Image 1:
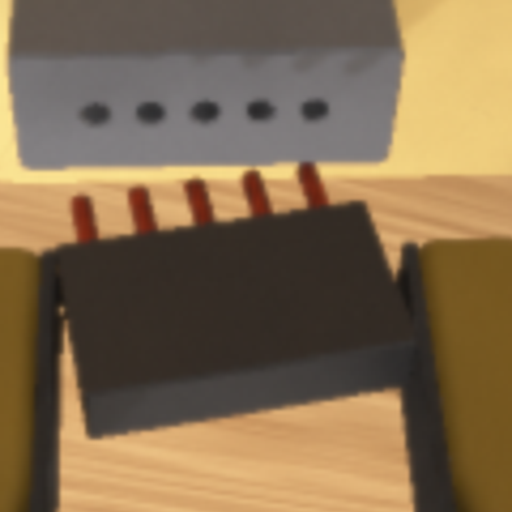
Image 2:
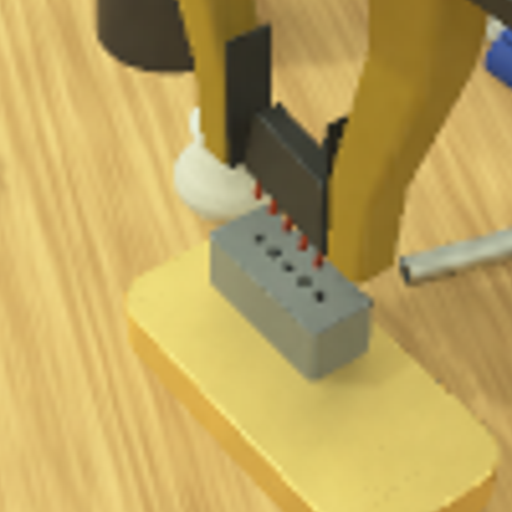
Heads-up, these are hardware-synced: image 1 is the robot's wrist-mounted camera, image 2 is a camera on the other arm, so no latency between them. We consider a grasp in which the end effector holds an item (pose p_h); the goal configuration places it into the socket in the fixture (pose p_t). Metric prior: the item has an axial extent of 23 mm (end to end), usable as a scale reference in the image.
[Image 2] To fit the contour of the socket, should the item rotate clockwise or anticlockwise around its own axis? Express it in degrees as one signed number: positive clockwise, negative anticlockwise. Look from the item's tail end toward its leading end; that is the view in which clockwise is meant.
0
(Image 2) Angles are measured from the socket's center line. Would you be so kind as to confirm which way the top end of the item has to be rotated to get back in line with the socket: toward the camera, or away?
Away
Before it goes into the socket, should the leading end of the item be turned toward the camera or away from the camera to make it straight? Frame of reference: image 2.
toward
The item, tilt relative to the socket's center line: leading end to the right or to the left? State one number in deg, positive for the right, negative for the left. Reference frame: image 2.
-9
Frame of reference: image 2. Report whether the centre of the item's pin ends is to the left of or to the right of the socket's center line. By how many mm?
left, 1 mm
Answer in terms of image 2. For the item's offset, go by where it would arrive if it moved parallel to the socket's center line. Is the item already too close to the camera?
No
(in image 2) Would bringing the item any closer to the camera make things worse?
No
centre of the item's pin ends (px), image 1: (194, 185)
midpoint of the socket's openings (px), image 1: (205, 113)
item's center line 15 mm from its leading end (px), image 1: (231, 313)
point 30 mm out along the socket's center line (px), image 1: (219, 386)
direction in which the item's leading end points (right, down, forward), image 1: [-0.17, -0.73, 0.67]
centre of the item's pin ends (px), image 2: (287, 229)
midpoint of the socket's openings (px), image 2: (289, 266)
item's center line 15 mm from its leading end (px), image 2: (301, 180)
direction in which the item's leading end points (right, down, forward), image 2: [-0.14, 0.59, 0.79]
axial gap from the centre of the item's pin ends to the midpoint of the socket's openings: 9 mm
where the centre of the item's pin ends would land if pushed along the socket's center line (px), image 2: (287, 261)
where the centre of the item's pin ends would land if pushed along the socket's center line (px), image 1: (191, 110)
